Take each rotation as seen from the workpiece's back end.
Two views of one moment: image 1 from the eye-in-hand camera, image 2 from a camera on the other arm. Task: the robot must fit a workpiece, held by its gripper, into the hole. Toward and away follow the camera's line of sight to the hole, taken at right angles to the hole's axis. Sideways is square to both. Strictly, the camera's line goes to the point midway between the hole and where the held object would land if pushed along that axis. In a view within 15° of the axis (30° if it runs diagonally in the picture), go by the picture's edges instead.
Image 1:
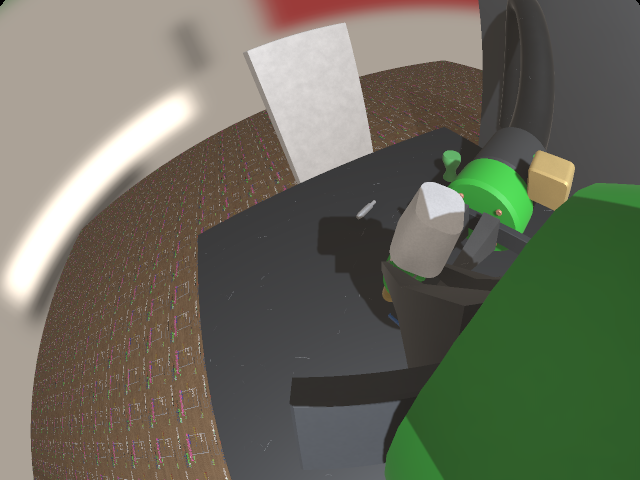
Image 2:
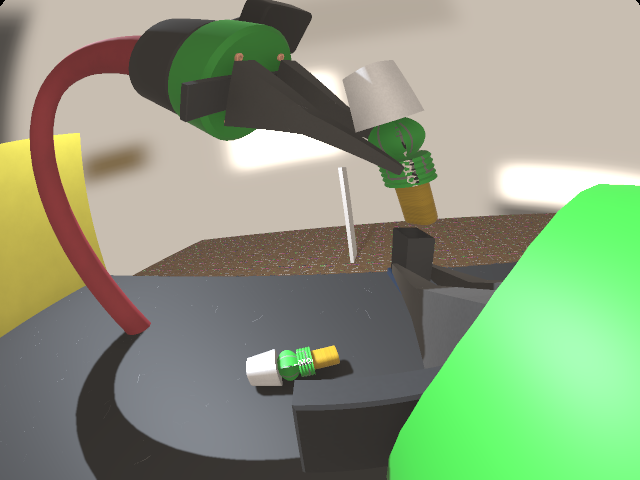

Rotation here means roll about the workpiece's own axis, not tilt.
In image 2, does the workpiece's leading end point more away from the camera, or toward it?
away
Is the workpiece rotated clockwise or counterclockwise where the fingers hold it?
clockwise
